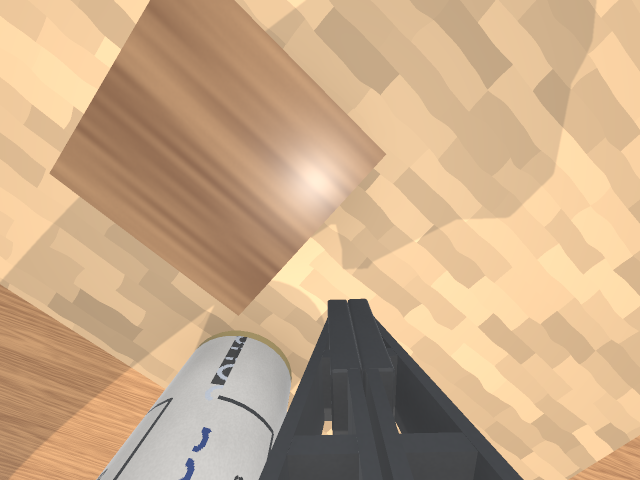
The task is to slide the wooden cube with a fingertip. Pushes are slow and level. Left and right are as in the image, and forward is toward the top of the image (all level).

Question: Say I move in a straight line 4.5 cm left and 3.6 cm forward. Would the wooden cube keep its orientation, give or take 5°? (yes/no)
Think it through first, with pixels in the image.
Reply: The push goes from [347, 323] to [215, 227].
In the image, it goes mostly left.
The center of mass is at [251, 171]. Projected to the push's height, it's at [235, 167].
The push's line passes below the center of mass.
Pushing left, below the center of mass, turns it clockwise.
Answer: no

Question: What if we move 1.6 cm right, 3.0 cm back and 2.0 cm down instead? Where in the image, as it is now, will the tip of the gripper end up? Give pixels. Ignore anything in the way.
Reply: [374, 354]

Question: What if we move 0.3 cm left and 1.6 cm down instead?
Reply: [336, 302]
